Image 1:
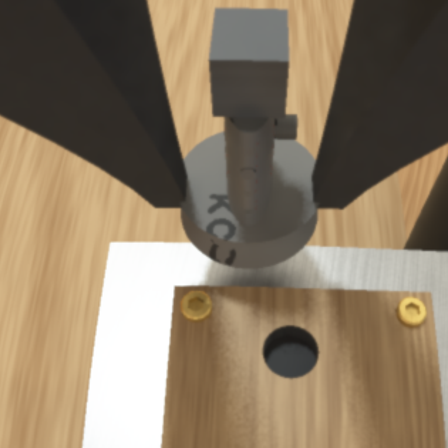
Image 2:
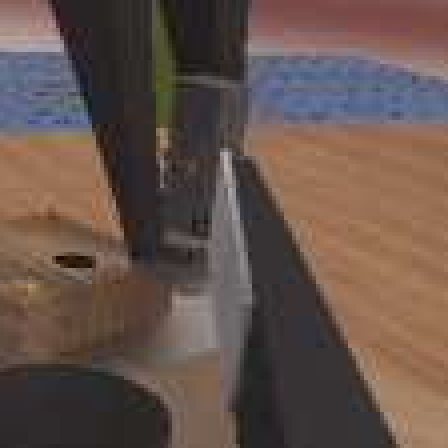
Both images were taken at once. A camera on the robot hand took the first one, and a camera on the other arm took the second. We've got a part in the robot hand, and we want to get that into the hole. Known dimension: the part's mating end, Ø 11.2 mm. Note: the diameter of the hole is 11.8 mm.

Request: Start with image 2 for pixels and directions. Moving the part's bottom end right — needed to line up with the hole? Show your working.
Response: Tip at (184, 288), hole at (74, 261)
Gap along the axis ≈ 0.9 mm
Pushed straight in, it lands at (184, 291)
Its miss has a component of 112.4 px right
Scale that way ≈ 3.81 px/mm
Offset = 112.4 / 3.81 = 29.5 mm
Answer: No
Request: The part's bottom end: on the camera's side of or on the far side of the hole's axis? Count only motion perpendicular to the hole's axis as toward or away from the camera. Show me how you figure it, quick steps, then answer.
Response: Image 2: tip at (184, 288), hole at (74, 261)
Image 1: tip at (249, 224), hole at (290, 351)
Let g be the gap along the axis, d the offset away from image 2's camera, and s the offset to the right in image 2
s ≈ 29.5 mm
In image 2 it looks -3.8 mm out along the axis: 0.94 g + 0.34 d - 0.02 s = -3.8
In image 1 it looks 26.6 mm out along the axis: 0.36 g - 0.72 d + 0.6 s = 26.6
Solving: g = 0.9 mm, d = -11.9 mm
Answer: Camera's side
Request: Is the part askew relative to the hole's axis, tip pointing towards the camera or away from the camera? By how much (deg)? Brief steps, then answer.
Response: If it were straight, the part would be seen about 69° from end-on
It's seen about 69° from end-on
Its rear end leans 69 - 69 = 0°
Answer: 0 degrees
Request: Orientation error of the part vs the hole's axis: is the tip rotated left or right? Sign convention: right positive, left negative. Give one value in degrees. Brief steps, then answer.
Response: Tip at (184, 288)
50 mm back along its center line: (211, 97)
If it were straight, that would be at (210, 97)
The difference has a component of 0.9 px right
At about 4.13 px/mm, that's 0.9 / 4.13 = 0.2 mm
Its rear end leans asin(0.2 / 50) = 0° that way
Answer: 0
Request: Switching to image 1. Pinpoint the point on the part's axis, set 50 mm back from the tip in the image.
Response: (250, 51)
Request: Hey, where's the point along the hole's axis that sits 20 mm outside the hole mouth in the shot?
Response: (298, 310)
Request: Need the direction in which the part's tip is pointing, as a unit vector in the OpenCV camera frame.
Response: [0.00, 0.42, 0.91]
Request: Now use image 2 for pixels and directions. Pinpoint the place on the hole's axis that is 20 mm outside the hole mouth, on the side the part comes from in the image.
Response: (82, 190)
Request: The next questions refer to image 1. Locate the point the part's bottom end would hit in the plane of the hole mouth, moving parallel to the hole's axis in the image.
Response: (249, 226)
